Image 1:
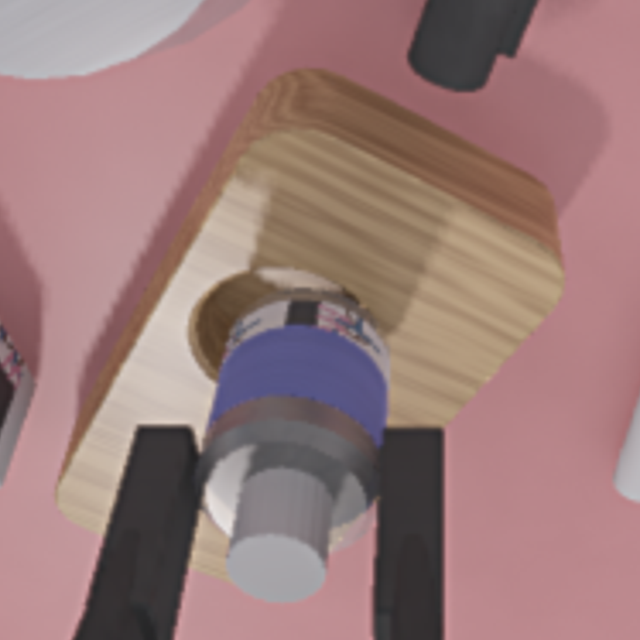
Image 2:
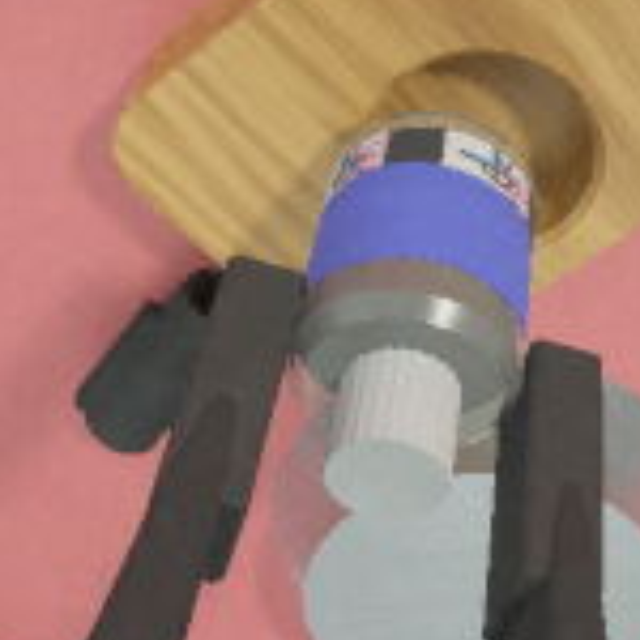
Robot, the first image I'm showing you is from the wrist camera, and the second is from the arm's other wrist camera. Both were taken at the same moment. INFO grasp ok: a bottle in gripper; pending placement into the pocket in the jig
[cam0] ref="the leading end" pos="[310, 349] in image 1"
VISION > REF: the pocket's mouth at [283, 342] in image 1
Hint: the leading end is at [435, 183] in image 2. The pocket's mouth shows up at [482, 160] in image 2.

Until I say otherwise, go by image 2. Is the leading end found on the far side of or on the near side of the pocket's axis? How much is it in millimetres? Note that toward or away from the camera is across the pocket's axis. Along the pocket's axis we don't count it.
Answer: 1.5 mm to the far side
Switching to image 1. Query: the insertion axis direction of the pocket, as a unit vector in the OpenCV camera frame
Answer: [0.00, -0.69, 0.73]
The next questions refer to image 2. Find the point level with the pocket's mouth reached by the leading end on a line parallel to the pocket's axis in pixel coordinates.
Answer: [437, 165]
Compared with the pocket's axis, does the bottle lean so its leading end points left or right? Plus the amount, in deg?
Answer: 1.6° right
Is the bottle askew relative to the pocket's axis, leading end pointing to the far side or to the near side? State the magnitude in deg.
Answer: 7.2° to the near side
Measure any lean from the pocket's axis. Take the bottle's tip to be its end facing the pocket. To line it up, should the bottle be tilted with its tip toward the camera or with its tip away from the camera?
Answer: Tilt it 7.2° with its tip away from the camera.
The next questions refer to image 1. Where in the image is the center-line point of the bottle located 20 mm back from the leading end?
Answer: [296, 432]
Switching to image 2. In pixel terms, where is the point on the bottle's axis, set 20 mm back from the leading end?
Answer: [417, 294]
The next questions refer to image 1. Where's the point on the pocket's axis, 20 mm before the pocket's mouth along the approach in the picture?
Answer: [269, 434]
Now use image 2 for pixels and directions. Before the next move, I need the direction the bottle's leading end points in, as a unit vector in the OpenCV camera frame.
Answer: [0.01, -0.65, 0.76]
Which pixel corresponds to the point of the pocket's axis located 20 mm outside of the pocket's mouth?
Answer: [475, 250]
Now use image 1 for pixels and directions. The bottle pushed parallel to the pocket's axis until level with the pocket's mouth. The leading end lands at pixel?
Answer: [312, 330]
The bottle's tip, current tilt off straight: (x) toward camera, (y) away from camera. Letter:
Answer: y
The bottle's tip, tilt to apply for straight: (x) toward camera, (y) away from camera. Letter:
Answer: x
